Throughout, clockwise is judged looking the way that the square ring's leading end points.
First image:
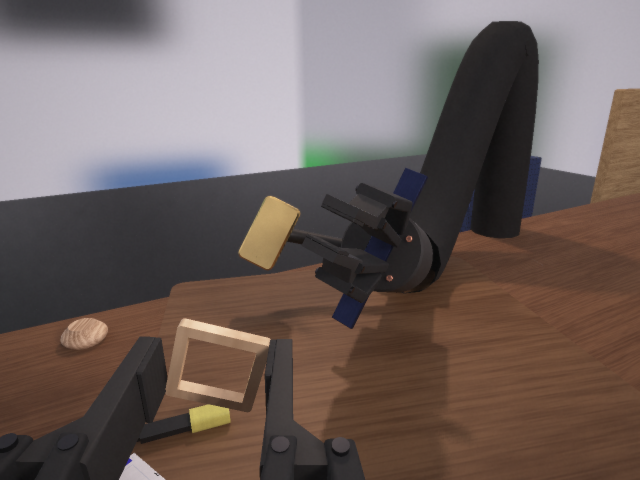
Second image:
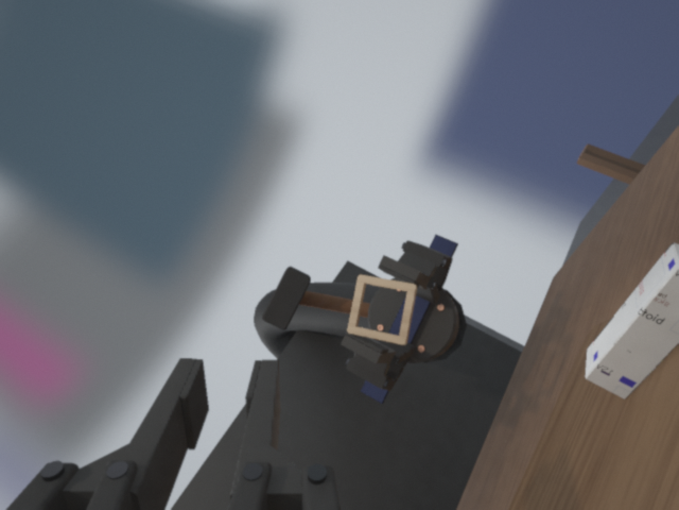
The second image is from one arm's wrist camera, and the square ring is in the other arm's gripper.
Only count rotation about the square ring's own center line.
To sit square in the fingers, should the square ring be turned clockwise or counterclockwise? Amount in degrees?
15° counterclockwise
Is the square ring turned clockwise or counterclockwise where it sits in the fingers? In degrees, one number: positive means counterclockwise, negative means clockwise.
-15
